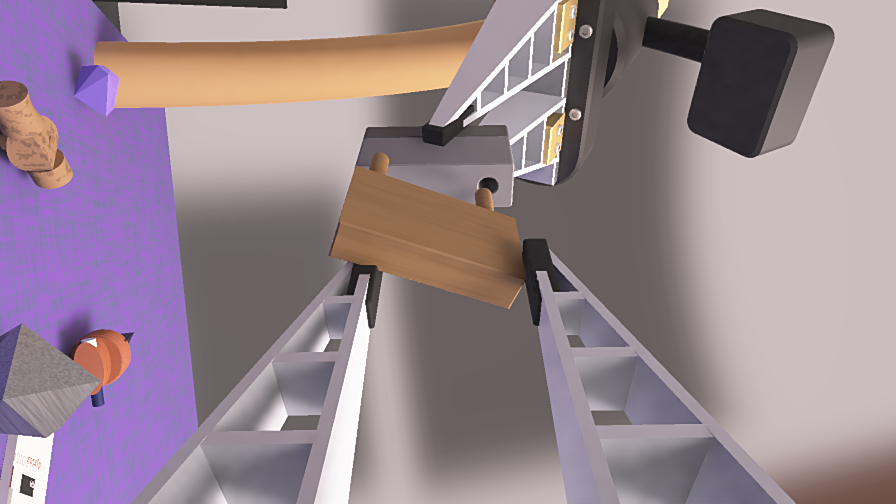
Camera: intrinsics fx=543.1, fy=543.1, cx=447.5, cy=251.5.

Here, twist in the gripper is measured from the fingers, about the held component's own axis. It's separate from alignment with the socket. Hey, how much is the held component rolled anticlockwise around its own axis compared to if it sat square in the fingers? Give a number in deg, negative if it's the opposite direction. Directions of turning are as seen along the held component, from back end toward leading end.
-22

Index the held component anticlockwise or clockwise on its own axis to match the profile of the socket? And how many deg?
Anticlockwise, 22°

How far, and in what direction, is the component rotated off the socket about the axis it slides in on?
22 degrees clockwise

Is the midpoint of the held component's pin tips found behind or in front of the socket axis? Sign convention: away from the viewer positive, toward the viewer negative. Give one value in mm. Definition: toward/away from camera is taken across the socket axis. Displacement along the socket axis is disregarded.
-4.5

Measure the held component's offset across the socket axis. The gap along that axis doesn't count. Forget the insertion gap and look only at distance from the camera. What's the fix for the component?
Move it away from the camera.

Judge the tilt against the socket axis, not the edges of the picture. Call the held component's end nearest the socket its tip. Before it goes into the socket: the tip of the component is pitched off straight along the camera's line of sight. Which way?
Away from the lens

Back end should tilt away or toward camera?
away

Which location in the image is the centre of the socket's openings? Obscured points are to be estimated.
(435, 187)

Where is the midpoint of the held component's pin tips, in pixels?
(432, 177)

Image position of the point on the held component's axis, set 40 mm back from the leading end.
(429, 265)

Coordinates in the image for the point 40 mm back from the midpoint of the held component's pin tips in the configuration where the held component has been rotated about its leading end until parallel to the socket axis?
(427, 270)

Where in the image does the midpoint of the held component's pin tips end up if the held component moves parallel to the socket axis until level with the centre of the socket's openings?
(433, 172)
